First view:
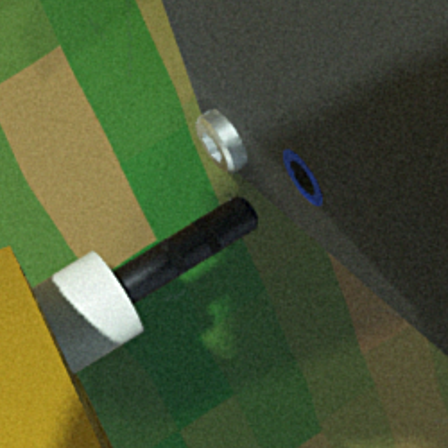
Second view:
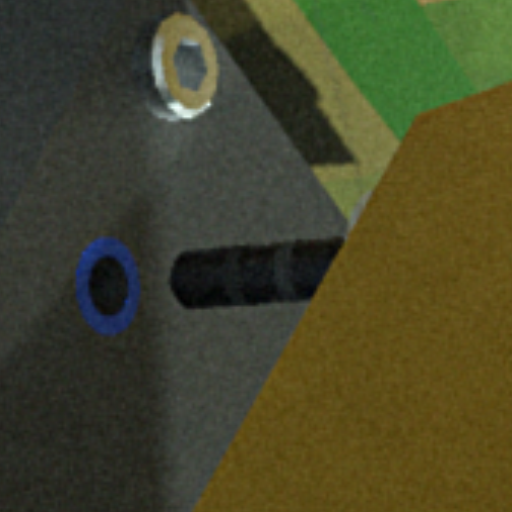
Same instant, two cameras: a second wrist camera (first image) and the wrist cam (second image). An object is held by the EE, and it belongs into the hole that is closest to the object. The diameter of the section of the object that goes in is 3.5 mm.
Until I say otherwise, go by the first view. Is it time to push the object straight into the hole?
Yes. It's lined up and straight, so guide it straight in.
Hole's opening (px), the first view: (302,177)
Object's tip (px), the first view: (250,209)
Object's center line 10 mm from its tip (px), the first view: (155,268)
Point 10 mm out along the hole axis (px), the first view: (207,235)
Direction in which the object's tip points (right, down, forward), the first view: [0.85, -0.52, 0.01]
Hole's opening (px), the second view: (108,286)
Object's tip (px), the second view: (182,280)
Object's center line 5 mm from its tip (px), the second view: (252,274)
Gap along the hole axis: 5.5 mm
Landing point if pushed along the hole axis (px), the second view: (108,286)
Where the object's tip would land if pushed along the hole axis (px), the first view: (302,177)
